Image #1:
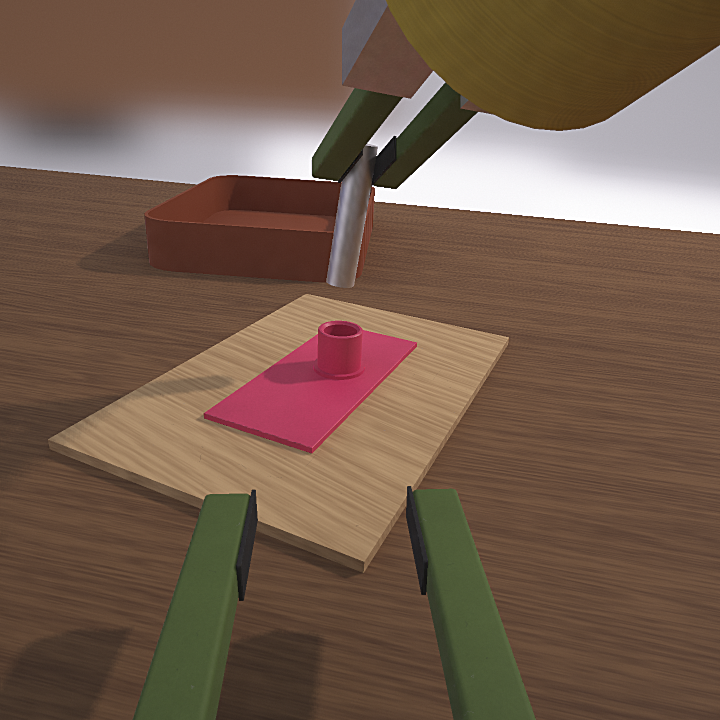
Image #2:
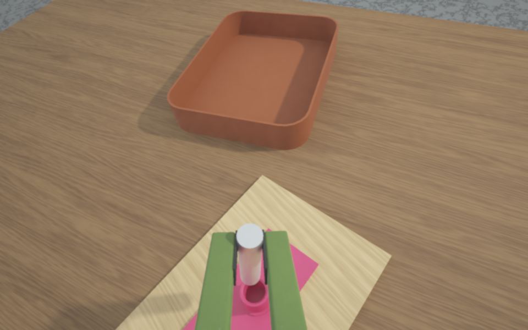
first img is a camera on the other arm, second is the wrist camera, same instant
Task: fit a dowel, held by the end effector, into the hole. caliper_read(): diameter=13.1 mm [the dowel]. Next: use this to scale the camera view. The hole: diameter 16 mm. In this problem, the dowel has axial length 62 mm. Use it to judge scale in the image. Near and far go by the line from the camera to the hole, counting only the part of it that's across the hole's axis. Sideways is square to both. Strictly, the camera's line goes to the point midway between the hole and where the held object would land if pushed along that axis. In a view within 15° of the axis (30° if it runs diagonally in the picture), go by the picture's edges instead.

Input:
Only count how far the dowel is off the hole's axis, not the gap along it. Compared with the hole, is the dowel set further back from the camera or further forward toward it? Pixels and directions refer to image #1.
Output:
Further back
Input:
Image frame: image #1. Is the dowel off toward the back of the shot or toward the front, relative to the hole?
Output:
Toward the back
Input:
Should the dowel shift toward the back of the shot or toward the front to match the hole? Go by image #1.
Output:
Toward the front
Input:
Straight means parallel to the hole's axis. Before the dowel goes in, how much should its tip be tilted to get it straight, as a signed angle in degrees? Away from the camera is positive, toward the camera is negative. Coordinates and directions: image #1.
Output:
+2°
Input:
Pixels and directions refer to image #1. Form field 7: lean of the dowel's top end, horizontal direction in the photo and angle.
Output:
Right, 7°
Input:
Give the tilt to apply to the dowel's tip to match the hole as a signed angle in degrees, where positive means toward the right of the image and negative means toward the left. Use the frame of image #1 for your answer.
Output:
+7°
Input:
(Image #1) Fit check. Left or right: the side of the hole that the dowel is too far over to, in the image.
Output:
Left
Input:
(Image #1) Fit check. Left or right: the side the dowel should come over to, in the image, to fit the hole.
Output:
Right
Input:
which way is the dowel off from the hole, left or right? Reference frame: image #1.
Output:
left
